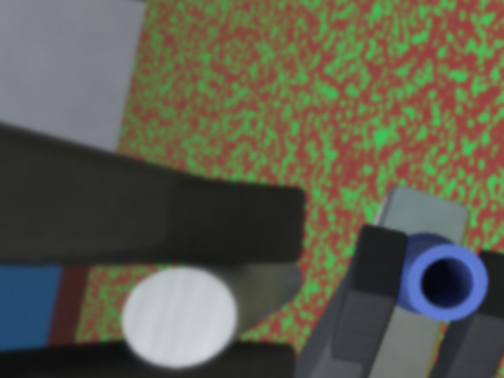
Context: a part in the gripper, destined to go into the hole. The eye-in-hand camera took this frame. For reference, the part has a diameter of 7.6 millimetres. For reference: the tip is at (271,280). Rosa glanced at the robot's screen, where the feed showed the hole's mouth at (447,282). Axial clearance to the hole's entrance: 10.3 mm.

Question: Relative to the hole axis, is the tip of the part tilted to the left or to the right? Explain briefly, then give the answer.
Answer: Tip at (271,280)
50 mm back along its center line: (205,307)
If it were straight, that would be at (256,310)
The difference has a component of 52.0 px to the left
At about 12.95 px/mm, that's 52.0 / 12.95 = 4.0 mm
Its tail end leans asin(4.0 / 50) = 5° that way, so its tip points to the right
=> right
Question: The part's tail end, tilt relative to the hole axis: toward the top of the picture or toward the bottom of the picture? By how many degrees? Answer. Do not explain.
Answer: 1° up
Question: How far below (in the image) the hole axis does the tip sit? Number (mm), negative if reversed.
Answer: -1.5
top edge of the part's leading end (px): (272,252)
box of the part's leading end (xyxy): [239, 252, 302, 308]
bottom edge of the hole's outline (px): (447,308)
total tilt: 5°
